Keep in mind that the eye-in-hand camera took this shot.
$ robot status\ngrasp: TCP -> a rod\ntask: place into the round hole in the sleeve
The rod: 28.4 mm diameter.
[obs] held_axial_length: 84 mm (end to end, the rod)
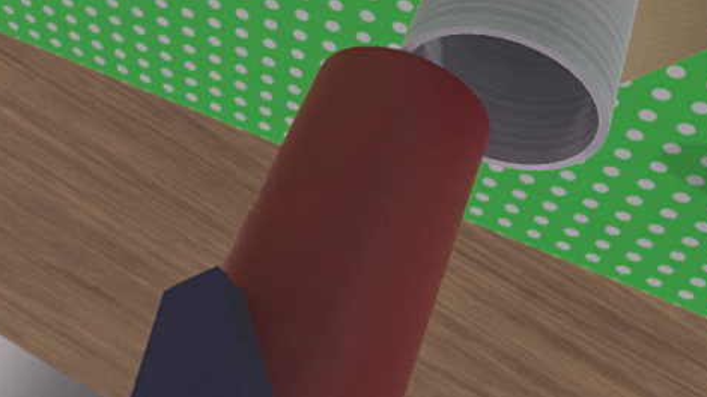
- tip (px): (400,107)
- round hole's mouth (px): (495,102)
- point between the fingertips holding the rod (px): (275,359)
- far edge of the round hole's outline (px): (472,152)
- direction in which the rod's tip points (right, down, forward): [0.41, -0.69, 0.60]
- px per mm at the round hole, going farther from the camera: 4.1
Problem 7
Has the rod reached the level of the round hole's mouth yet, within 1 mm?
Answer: yes
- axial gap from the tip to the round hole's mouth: 0.2 mm
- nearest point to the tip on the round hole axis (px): (494,103)
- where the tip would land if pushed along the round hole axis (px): (400,106)
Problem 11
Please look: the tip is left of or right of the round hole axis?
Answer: left
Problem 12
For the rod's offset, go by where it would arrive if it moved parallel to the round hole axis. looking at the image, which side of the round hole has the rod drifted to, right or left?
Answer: left
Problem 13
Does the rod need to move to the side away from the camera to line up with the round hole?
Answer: No
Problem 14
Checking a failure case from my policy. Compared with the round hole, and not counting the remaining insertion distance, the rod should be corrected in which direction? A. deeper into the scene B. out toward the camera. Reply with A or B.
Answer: B
